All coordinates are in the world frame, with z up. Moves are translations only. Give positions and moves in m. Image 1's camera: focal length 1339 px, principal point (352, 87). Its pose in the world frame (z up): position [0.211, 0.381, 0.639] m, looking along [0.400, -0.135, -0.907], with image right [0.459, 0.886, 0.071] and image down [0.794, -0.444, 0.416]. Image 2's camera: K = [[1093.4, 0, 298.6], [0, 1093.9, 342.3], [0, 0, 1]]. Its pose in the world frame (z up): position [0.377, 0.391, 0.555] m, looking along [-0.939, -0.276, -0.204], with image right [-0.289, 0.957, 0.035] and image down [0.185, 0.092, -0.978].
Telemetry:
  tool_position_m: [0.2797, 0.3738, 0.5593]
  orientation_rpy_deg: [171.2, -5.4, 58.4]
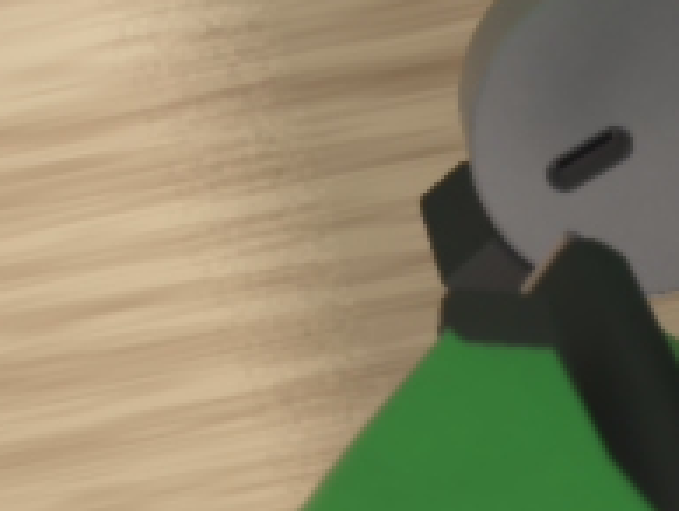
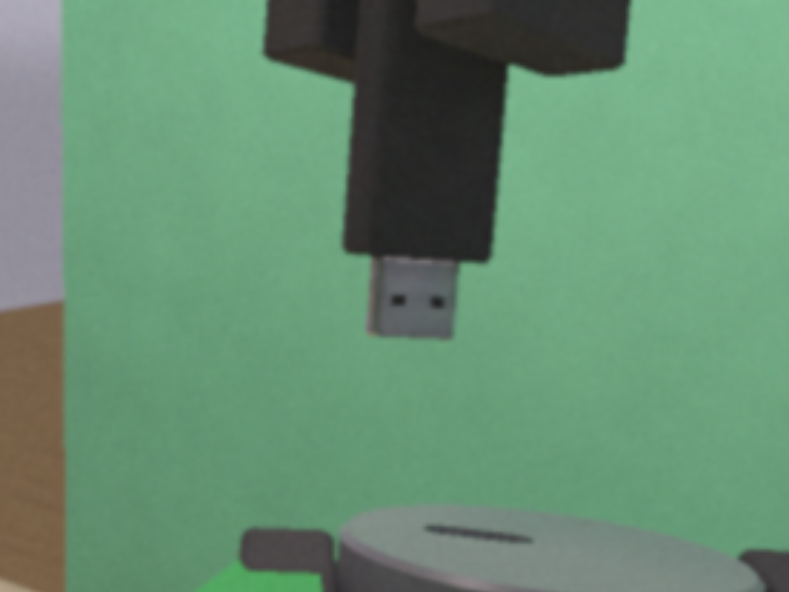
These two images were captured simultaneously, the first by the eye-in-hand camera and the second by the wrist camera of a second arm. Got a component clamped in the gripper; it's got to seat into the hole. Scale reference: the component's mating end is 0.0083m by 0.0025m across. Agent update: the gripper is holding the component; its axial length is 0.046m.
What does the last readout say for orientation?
[171.2, -5.4, 58.4]
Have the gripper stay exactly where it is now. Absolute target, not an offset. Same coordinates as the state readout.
[0.2797, 0.3738, 0.5593]
